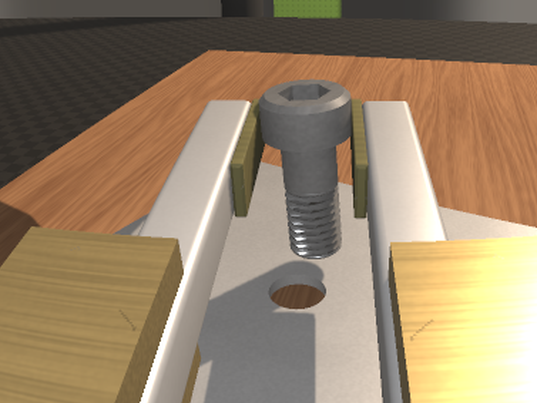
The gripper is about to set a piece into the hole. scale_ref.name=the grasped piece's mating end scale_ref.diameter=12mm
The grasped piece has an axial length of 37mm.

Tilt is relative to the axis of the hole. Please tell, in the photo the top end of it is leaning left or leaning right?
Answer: left

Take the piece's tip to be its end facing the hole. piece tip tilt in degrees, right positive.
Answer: 3

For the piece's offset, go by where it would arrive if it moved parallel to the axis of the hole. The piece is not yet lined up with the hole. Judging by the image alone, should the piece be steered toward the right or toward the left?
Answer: Toward the left

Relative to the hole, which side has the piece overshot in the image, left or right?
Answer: Right

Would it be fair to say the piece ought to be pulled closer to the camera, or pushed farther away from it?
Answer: pulled

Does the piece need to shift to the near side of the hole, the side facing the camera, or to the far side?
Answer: near
